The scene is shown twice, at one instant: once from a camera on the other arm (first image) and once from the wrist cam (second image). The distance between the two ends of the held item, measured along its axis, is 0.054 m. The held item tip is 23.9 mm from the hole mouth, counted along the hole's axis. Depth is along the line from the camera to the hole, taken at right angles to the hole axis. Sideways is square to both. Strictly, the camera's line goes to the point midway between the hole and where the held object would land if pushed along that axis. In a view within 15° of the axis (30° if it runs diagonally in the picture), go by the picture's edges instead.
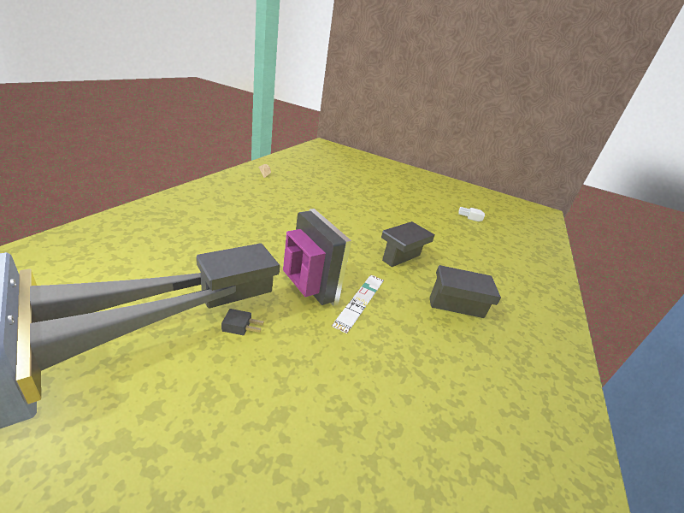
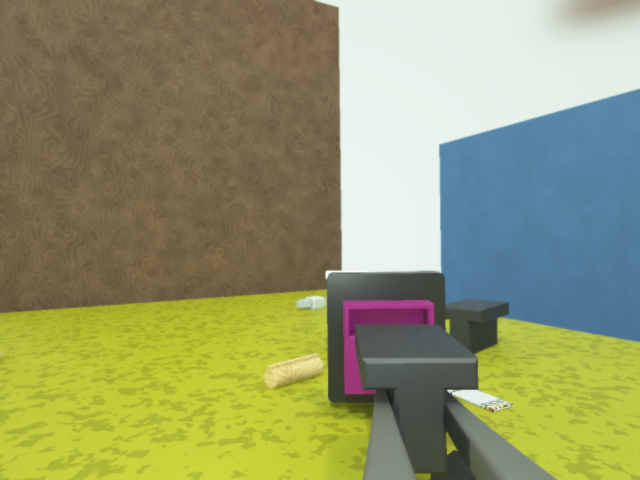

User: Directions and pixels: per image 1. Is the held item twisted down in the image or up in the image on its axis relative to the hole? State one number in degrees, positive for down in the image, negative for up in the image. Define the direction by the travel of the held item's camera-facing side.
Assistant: 0
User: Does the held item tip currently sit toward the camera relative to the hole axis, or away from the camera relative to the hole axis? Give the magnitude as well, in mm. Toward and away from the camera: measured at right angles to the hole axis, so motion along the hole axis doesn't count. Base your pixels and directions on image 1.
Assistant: 0.2 mm away
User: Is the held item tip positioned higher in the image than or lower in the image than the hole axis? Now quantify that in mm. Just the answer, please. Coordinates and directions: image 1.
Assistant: 0.4 mm lower
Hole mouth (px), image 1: (295, 264)
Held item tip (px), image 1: (270, 270)
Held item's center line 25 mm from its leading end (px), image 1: (240, 277)
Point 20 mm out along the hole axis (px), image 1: (274, 268)
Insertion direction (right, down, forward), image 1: [0.81, -0.19, 0.55]
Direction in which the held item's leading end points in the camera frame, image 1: [0.81, -0.19, 0.55]
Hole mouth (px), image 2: (389, 349)
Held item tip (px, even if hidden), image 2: (396, 365)
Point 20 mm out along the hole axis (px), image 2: (395, 361)
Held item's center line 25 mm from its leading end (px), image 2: (405, 384)
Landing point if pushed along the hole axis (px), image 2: (389, 350)
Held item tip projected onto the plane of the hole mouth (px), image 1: (295, 264)
